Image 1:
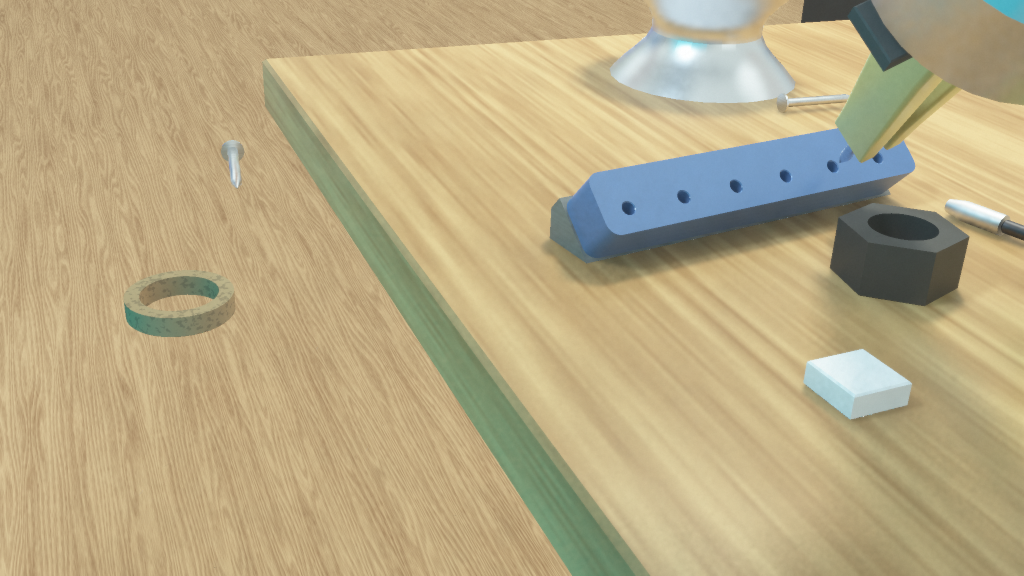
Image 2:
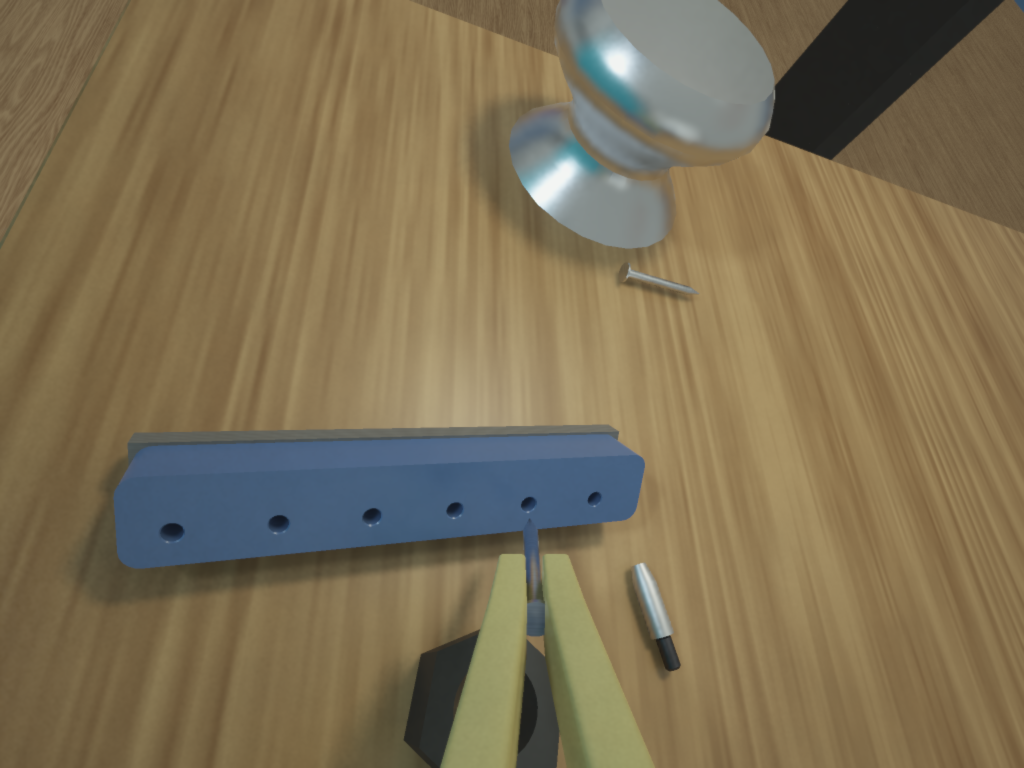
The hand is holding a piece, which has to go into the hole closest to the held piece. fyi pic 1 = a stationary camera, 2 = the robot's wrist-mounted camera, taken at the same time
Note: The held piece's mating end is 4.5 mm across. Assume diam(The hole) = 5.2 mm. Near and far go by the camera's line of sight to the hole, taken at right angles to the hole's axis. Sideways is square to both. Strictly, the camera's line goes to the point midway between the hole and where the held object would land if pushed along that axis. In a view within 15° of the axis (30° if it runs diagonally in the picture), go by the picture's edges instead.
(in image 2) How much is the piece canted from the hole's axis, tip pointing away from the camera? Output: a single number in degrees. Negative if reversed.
13
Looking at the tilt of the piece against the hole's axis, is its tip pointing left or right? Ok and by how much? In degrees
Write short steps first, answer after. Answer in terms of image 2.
Tip at [529, 519]
30 mm back along its center line: [533, 580]
If it were straight, that would be at [575, 575]
The difference has a component of 35.3 px left
At about 3.87 px/mm, that's 35.3 / 3.87 = 9.1 mm
Its rear end leans asin(9.1 / 30) = 18° that way, so its tip points right
So: 18 deg right
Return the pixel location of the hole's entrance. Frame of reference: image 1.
[833, 166]
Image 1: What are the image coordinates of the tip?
[840, 162]
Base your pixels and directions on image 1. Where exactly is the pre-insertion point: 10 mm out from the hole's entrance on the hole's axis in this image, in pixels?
[848, 154]
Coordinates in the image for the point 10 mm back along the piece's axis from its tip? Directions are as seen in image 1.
[848, 152]
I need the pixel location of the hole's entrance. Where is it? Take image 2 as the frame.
[528, 504]
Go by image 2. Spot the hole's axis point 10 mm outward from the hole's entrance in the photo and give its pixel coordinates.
[541, 520]
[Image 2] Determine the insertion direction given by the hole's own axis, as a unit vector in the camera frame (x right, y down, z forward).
[-0.37, -0.28, 0.88]
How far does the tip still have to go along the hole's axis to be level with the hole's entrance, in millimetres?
6.6 mm
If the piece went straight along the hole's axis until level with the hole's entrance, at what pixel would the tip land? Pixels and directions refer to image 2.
[521, 509]
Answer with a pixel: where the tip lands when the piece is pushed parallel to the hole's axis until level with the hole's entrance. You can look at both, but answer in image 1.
[830, 170]
